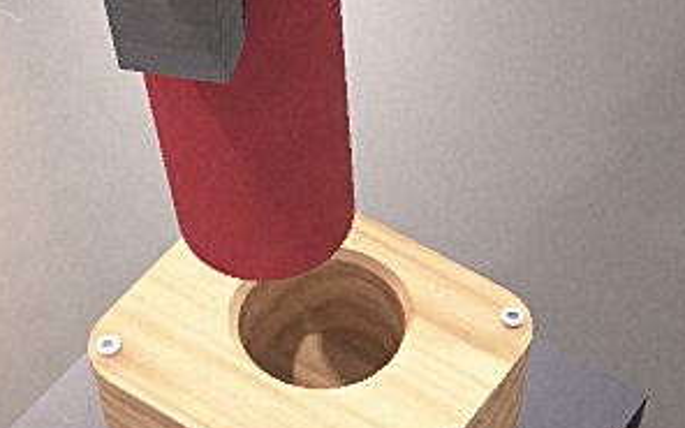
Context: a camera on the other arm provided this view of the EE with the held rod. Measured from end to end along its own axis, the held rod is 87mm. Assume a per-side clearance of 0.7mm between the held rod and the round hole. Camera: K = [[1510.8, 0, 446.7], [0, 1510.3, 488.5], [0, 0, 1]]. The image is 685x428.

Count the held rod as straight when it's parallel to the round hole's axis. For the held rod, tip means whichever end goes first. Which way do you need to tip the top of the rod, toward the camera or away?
away

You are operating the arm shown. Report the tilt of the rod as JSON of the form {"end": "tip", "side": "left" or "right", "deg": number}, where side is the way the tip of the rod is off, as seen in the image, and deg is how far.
{"end": "tip", "side": "right", "deg": 3}

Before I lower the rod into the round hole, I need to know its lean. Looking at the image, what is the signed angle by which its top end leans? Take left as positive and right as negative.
3°
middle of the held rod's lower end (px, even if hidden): (267, 215)
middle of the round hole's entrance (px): (321, 316)
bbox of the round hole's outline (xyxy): [237, 252, 405, 384]
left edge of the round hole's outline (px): (237, 320)
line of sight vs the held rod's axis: 39°
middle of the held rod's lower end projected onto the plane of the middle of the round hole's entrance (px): (275, 316)
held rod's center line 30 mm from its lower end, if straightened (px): (256, 76)
